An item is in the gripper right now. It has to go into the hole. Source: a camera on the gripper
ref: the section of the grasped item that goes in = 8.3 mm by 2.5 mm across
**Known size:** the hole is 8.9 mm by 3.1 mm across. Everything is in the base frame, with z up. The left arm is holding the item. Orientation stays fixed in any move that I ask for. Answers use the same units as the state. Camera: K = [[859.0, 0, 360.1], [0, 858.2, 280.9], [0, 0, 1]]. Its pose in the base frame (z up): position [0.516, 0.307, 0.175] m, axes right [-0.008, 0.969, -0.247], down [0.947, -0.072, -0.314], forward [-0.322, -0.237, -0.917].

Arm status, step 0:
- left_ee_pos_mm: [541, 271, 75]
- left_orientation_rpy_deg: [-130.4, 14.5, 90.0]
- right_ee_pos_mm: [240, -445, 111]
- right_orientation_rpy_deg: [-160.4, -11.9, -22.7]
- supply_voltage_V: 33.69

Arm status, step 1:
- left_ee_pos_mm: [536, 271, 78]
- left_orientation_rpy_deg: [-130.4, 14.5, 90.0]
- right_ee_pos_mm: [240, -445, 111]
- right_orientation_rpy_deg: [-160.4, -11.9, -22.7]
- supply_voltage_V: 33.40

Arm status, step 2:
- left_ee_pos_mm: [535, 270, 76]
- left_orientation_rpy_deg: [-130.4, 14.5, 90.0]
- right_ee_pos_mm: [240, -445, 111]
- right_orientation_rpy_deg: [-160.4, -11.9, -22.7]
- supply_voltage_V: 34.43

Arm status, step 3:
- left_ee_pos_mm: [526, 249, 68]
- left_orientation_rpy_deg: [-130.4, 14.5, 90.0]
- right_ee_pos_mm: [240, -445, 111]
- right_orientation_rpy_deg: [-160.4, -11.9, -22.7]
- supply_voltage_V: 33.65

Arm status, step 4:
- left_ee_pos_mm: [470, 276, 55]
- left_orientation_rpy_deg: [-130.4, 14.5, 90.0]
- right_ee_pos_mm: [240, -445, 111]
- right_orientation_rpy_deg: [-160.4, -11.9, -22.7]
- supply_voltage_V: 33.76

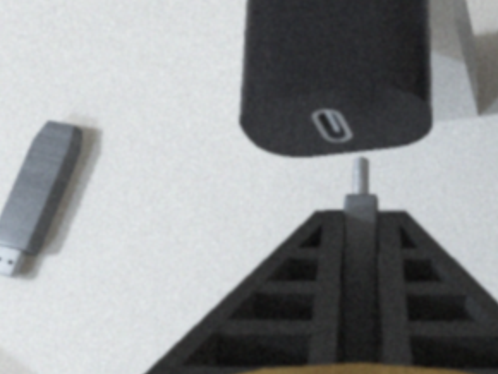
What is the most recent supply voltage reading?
33.76 V
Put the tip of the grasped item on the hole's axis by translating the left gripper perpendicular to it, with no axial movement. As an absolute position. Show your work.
Now at [470, 276, 55]
Move by [0, -4, 3]
x: 470 + 0 = 470
y: 276 - 4 = 272
z: 55 + 3 = 58
Final answer: [470, 272, 58]
